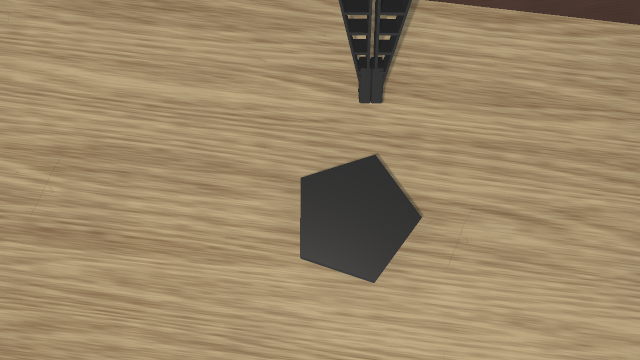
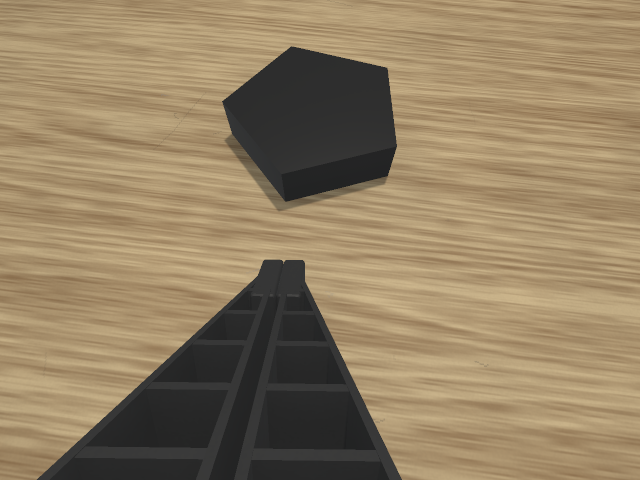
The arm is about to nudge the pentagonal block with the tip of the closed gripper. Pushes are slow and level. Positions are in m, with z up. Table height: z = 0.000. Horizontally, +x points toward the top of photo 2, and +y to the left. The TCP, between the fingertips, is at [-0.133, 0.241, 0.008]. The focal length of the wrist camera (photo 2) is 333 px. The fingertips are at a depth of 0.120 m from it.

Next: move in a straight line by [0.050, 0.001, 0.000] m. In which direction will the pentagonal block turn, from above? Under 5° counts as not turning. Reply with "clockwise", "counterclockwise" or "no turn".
clockwise

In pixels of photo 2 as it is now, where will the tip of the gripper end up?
[288, 171]

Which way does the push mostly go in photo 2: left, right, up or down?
up

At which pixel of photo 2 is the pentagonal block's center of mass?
[316, 119]
